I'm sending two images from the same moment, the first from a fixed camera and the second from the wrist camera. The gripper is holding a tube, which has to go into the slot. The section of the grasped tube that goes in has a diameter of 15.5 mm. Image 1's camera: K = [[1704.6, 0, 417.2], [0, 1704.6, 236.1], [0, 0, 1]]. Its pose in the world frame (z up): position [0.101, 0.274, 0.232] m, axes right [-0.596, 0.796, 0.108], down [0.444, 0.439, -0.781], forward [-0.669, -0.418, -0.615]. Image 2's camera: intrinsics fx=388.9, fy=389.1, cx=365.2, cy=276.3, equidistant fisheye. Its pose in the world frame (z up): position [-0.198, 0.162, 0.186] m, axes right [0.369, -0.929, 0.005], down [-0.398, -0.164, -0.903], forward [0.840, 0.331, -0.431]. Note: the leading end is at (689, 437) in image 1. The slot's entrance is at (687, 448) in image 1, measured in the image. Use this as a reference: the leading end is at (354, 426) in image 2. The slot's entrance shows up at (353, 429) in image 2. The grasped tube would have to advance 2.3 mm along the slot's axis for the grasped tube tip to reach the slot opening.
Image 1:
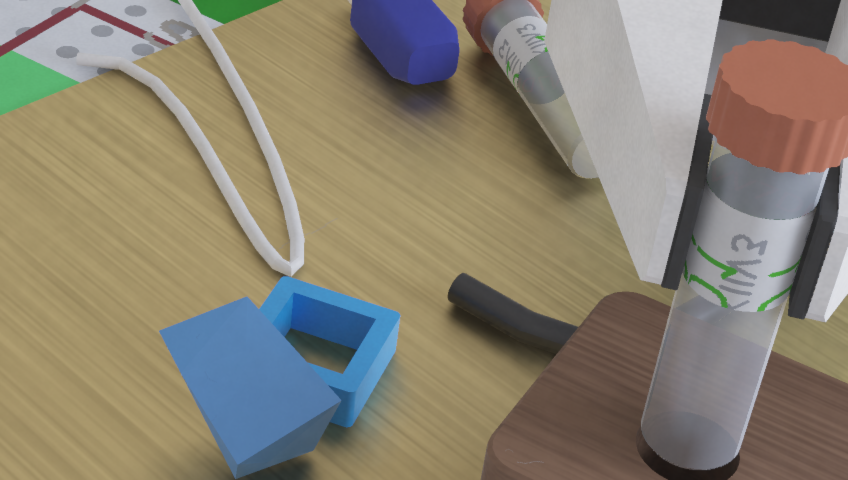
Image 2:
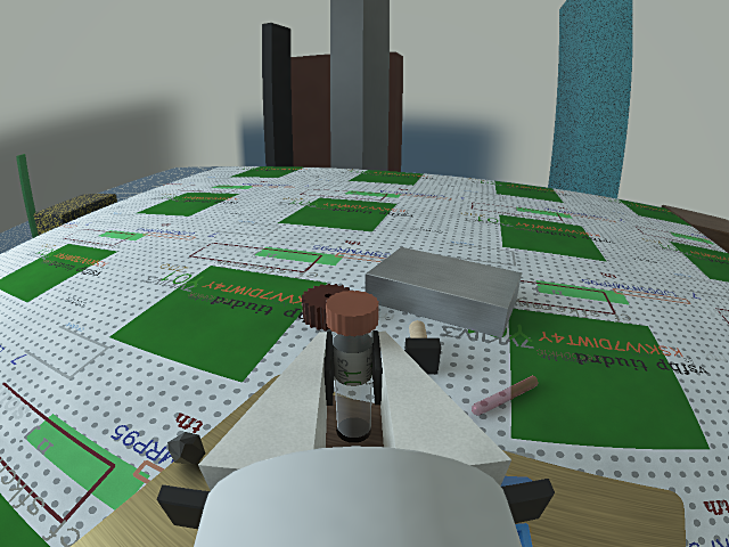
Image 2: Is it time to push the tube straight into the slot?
Yes. It's lined up and straight, so push it straight in.

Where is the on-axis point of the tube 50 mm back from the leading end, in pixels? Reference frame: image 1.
(765, 174)

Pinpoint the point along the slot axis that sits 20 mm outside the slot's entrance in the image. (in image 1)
(715, 352)

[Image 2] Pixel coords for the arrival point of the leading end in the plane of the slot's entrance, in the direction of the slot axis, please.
(354, 429)

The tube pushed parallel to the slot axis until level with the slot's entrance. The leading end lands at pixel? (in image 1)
(686, 447)
